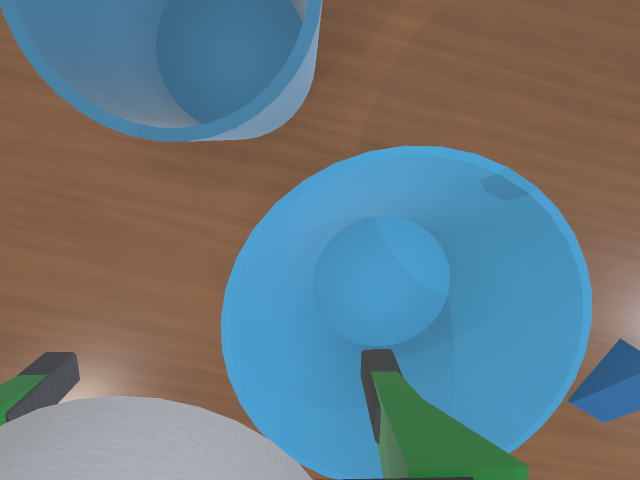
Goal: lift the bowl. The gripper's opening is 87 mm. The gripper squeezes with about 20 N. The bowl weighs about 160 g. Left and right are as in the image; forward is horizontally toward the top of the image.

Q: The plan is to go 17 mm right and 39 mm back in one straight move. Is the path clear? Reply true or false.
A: true
